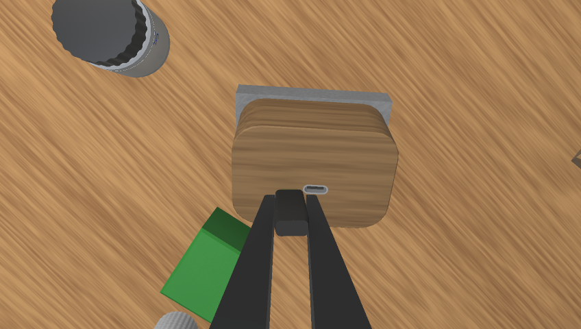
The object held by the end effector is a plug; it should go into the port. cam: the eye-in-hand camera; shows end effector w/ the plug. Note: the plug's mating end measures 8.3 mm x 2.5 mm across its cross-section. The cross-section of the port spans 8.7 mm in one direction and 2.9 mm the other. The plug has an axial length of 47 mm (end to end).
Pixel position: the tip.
(288, 191)

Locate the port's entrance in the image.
(315, 189)

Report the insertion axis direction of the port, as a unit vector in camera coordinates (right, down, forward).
[0.00, -0.49, 0.87]

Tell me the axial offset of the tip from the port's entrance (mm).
1 mm

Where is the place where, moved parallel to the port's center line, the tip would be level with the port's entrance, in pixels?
(288, 189)

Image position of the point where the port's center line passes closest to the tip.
(315, 191)

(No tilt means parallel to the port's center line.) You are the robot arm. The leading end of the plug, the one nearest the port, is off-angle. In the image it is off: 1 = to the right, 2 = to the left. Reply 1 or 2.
2

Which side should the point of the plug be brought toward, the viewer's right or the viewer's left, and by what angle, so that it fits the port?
The viewer's right, 2.4°

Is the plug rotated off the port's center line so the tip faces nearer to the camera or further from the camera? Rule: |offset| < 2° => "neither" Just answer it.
further

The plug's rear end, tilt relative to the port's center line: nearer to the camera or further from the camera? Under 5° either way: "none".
nearer
